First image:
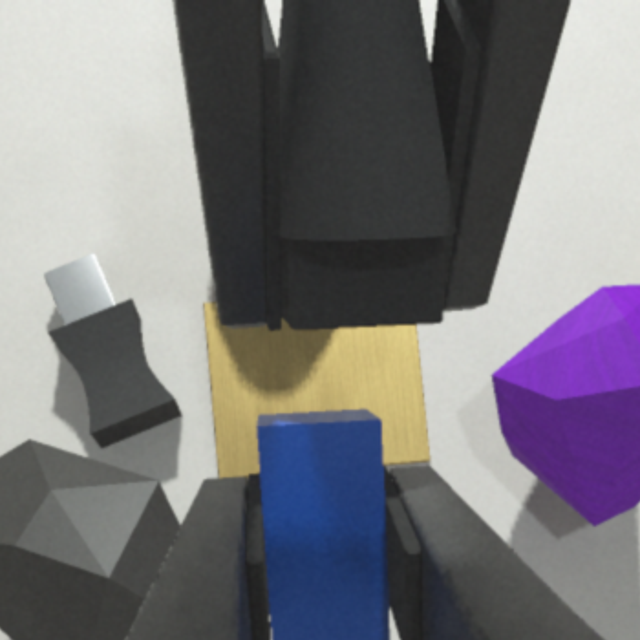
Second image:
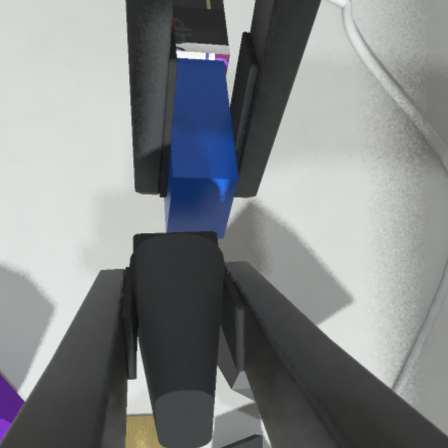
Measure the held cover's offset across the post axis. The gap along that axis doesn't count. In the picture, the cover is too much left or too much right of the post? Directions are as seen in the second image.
Too much left

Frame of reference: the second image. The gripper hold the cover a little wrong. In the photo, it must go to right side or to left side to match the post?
Right side

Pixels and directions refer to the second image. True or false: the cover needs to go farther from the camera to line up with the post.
False

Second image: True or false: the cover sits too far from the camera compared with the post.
True

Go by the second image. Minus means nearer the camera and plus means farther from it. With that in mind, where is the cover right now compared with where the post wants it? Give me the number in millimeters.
+6.6 mm

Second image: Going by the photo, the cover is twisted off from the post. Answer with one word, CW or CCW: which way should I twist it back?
CW

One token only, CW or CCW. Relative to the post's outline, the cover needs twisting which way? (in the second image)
CW

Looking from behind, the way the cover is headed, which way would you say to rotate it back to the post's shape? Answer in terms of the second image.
Clockwise.

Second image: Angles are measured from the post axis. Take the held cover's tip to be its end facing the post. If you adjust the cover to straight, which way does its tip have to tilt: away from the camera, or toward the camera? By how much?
Toward the camera, 8.5 degrees

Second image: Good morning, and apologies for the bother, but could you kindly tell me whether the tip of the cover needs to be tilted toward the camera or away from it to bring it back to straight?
Toward

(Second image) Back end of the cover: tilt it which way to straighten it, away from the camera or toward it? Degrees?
Away from the camera, 8.5°
